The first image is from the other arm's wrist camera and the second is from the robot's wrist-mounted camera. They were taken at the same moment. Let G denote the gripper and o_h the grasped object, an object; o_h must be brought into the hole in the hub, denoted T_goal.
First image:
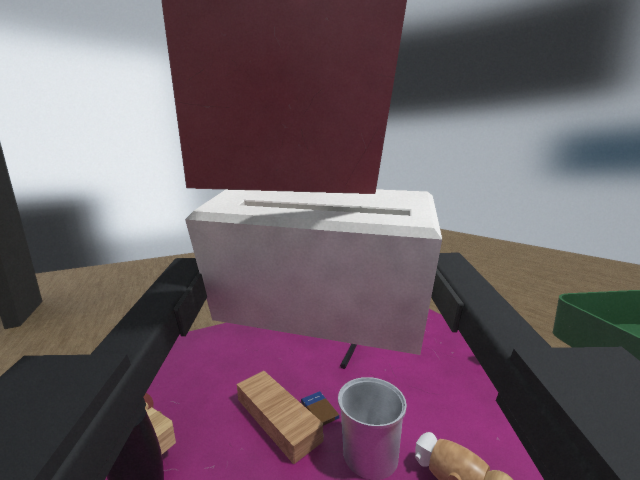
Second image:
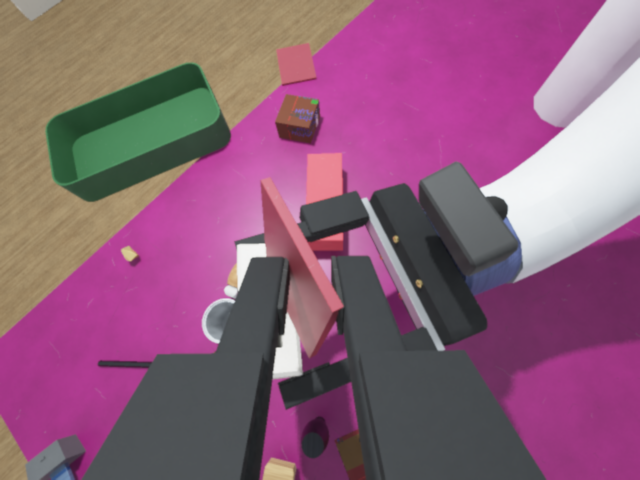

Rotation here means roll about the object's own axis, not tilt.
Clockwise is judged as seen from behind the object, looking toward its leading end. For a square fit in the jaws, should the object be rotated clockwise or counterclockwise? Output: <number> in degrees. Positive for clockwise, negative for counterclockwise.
26
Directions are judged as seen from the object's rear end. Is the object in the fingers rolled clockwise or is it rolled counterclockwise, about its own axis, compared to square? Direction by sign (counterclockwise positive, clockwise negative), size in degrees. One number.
26
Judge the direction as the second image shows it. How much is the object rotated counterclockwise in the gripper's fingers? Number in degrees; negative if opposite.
26
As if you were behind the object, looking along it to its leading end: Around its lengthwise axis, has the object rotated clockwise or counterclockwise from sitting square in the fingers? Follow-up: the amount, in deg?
26 degrees counterclockwise
